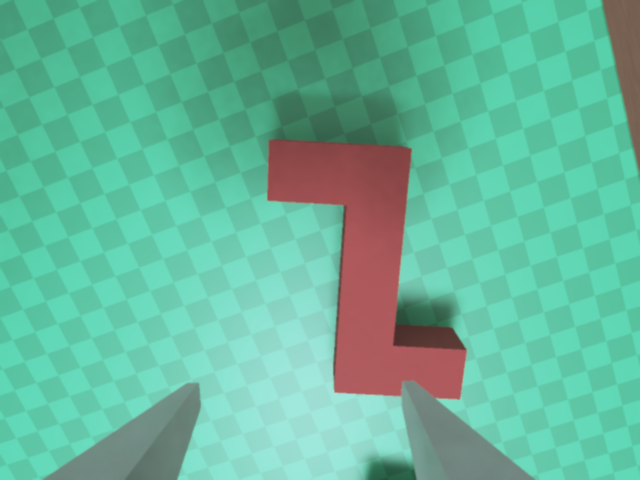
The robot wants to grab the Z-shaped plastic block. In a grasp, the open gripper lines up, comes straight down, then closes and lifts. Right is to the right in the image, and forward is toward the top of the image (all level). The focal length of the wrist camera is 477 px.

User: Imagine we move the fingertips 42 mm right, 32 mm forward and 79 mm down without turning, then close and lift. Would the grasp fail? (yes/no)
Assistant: no

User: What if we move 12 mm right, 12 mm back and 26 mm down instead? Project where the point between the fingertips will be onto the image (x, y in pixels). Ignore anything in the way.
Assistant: (332, 386)

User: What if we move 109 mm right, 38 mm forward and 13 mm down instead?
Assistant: (589, 285)

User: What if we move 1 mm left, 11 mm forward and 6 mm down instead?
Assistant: (299, 359)

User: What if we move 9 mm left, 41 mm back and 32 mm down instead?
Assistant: (284, 437)

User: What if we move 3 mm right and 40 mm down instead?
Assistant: (311, 345)

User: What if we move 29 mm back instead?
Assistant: (301, 461)

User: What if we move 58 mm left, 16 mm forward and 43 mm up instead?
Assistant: (86, 425)

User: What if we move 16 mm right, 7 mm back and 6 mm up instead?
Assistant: (344, 421)
